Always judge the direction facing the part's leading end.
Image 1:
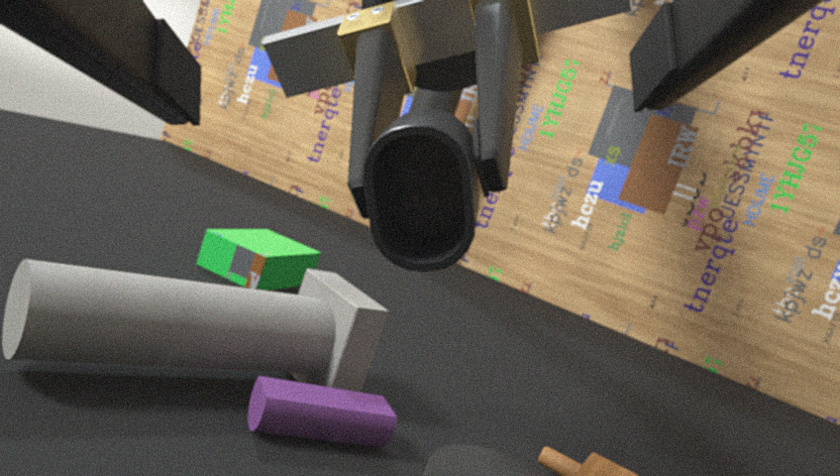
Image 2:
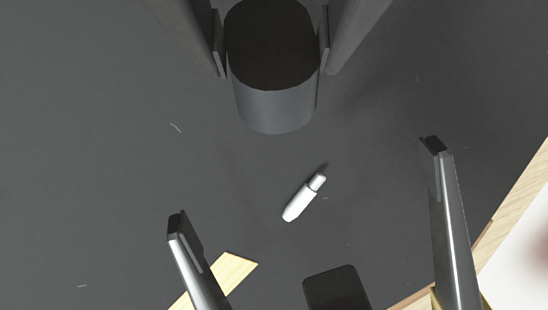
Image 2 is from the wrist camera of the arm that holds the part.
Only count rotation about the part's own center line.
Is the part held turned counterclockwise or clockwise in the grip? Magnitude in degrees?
8.4° clockwise
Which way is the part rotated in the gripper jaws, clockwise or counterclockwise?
clockwise
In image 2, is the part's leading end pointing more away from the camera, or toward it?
away
